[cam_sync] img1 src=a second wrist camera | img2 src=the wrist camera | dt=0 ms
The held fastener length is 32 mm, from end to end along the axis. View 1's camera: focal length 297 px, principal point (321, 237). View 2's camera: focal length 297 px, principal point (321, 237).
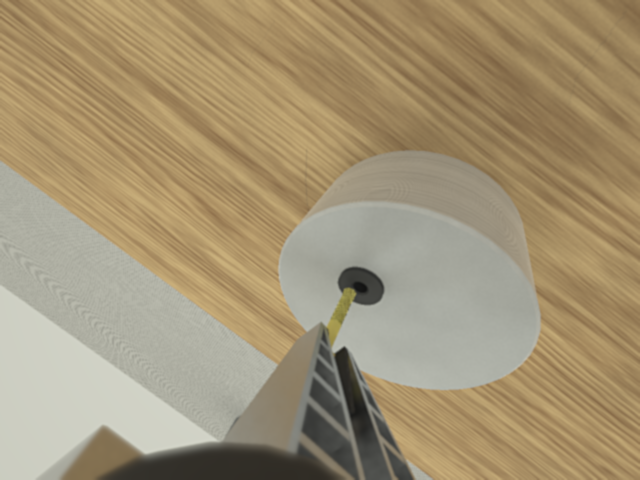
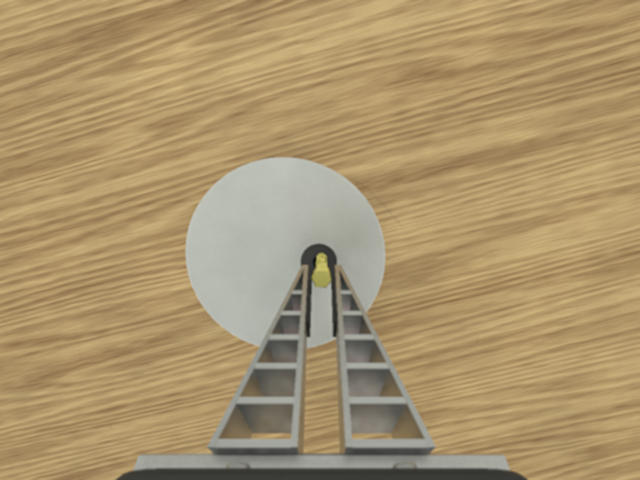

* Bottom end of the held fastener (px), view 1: (349, 292)
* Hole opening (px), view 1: (359, 288)
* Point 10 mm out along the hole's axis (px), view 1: (352, 306)
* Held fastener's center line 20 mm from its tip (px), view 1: (332, 330)
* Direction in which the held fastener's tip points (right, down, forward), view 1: [0.39, -0.56, 0.73]
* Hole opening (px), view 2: (318, 262)
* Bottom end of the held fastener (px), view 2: (321, 257)
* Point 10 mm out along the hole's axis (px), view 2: (318, 268)
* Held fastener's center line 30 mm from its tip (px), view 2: (321, 276)
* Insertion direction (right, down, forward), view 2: [0.00, -0.20, 0.98]
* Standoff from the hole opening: 0.0024 m
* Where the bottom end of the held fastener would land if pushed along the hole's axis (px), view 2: (321, 256)
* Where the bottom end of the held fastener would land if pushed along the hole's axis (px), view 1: (351, 288)

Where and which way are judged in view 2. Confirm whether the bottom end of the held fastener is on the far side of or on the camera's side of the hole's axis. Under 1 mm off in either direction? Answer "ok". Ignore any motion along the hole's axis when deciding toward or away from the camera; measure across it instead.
Camera's side

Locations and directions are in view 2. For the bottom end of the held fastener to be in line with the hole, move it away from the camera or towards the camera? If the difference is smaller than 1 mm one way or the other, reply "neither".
Away

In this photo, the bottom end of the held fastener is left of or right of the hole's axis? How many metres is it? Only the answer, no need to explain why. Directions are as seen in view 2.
Right, 0.0014 m

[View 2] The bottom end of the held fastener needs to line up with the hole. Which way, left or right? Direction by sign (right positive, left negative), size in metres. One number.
-0.0014

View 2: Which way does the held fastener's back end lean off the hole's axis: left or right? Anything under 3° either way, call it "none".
none

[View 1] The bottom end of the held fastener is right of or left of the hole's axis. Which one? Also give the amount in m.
Left, 0.0030 m

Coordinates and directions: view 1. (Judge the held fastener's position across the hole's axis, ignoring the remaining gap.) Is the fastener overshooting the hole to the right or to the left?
left
